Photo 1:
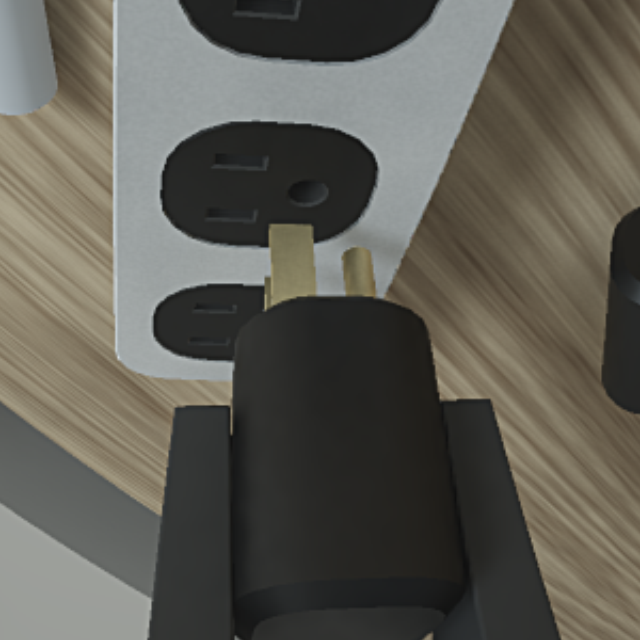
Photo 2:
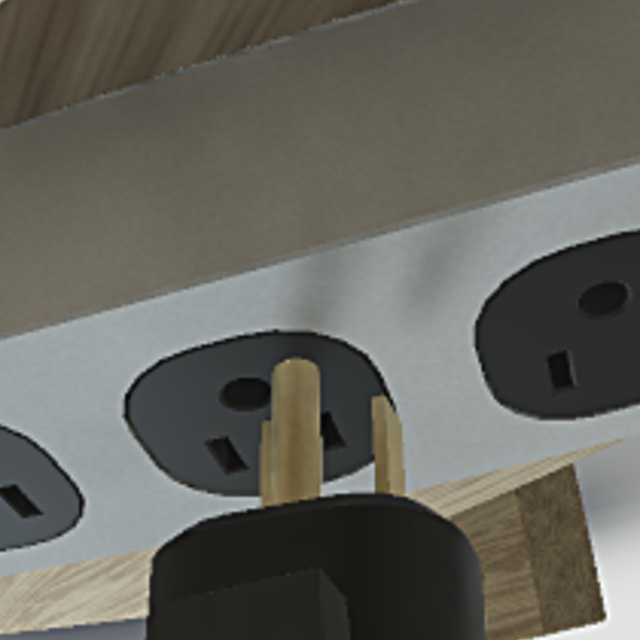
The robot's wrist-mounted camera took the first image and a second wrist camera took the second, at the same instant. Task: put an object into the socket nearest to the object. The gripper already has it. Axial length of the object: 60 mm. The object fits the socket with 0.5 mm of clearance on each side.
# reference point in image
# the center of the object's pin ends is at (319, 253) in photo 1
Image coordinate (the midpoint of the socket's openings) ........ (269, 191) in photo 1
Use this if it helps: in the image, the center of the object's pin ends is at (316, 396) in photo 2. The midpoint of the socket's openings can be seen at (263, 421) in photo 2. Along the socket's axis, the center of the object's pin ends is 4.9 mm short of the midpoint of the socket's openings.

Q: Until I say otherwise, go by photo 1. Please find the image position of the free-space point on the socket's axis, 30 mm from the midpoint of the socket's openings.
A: (278, 370)
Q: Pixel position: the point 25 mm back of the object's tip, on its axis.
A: (329, 391)
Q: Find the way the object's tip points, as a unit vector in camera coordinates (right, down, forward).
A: [0.02, -0.68, 0.73]
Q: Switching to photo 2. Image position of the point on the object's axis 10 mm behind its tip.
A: (317, 479)
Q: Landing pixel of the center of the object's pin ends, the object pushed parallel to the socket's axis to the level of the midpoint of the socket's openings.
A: (312, 360)
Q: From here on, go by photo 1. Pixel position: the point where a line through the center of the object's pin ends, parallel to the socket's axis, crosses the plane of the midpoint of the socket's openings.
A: (316, 228)
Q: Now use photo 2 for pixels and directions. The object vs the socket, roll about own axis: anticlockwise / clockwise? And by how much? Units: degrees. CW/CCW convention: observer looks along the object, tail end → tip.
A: 4 degrees anticlockwise
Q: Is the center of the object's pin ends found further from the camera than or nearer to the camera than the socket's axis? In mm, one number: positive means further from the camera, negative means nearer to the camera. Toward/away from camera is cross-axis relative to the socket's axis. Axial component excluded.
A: -10.9
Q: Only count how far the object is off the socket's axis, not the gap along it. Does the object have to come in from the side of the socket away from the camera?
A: No
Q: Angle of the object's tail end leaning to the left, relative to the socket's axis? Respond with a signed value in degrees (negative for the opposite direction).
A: 4
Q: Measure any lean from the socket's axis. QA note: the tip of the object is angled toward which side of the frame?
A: Right
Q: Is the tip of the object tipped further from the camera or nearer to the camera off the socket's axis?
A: nearer
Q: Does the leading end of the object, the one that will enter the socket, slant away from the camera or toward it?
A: toward
